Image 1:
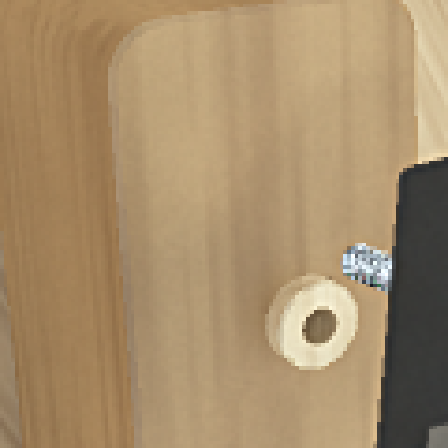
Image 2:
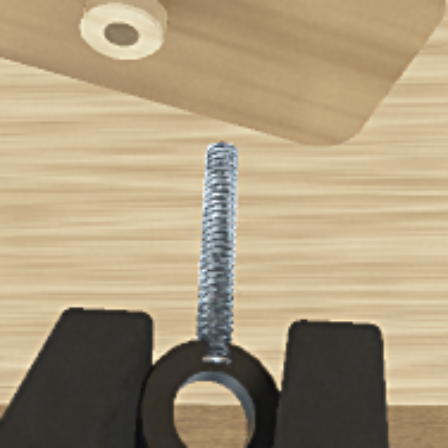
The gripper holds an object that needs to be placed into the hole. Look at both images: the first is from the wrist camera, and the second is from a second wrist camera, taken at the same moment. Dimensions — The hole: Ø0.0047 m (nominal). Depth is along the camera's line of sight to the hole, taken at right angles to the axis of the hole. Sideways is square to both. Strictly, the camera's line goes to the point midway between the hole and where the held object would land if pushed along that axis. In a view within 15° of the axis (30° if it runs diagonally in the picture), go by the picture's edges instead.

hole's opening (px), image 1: [320, 326]
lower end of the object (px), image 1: [356, 261]
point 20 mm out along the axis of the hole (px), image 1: [412, 382]
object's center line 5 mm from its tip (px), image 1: [380, 270]
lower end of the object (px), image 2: [222, 149]
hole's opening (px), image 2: [121, 34]
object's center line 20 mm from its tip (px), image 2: [215, 309]
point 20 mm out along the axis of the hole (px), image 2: [89, 163]
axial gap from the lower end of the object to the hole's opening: 17 mm
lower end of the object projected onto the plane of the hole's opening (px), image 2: [237, 43]
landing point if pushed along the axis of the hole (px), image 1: [279, 220]
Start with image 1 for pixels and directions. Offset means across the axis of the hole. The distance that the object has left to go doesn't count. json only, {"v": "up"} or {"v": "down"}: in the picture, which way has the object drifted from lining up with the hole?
{"v": "up"}
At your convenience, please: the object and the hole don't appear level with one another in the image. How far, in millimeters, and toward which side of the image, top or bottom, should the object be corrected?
Toward the bottom, 8 mm
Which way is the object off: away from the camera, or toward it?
toward
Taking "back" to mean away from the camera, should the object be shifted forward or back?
back
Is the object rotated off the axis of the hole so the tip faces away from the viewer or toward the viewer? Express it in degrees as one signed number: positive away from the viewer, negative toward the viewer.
3
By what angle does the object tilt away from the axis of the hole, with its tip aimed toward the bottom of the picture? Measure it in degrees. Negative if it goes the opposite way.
4
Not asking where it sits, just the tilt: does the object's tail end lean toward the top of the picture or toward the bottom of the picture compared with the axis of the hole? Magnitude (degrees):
4° up
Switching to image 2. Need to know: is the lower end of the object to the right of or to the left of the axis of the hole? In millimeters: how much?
15 mm right
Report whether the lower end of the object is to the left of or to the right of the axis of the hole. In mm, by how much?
15 mm right
